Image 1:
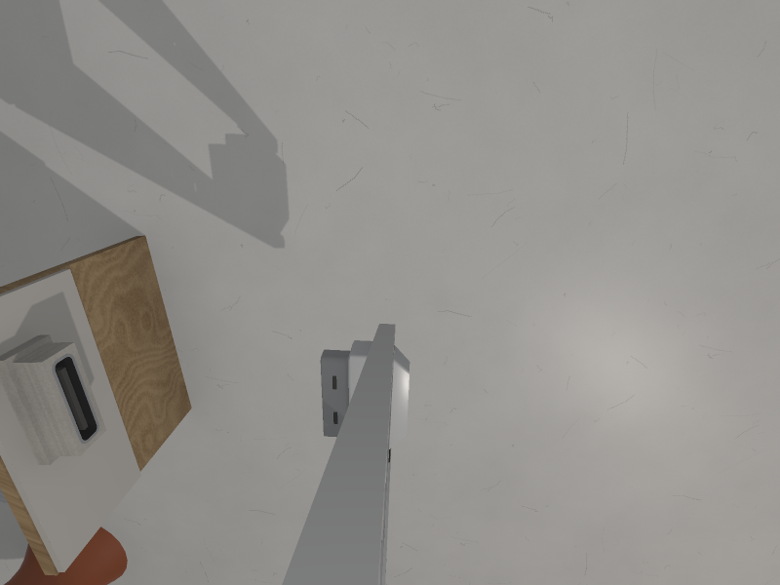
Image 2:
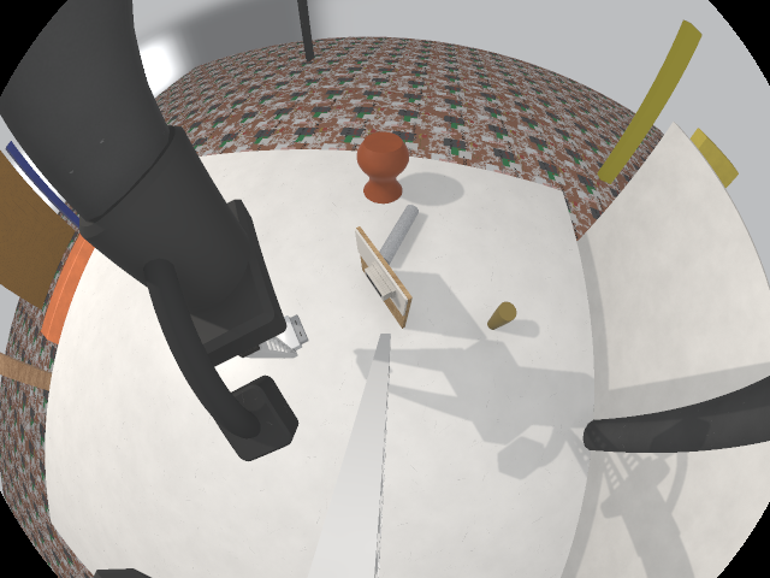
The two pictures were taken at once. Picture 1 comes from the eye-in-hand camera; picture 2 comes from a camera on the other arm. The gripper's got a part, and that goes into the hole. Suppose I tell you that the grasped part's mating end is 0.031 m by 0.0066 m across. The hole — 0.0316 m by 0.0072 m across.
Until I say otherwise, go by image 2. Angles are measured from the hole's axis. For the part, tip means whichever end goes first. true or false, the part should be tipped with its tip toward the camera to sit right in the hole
false

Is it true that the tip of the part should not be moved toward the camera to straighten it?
Yes

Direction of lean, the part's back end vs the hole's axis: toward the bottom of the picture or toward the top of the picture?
Up

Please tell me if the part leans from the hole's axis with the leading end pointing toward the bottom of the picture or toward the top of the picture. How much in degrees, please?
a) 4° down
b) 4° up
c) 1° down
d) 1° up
a

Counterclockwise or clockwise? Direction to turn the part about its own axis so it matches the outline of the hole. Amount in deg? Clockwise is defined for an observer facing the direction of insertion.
0°

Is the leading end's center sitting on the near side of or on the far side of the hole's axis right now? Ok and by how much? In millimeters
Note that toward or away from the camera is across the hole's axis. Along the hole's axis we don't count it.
Near side, 2.0 mm

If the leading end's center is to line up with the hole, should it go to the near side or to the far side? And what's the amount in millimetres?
Far side, 2.0 mm

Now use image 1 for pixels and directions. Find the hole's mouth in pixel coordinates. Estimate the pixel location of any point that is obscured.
(77, 399)

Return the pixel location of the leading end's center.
(323, 393)

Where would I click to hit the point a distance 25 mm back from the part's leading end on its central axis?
(399, 397)

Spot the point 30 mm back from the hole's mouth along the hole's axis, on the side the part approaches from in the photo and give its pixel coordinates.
(159, 398)

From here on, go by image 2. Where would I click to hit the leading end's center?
(302, 327)

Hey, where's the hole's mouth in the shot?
(373, 285)

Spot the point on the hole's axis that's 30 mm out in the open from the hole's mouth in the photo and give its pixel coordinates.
(349, 298)

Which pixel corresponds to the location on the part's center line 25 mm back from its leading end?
(281, 337)

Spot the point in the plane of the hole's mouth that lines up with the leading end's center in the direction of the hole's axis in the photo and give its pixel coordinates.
(374, 286)

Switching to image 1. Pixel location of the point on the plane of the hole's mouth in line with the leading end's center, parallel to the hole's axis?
(72, 396)
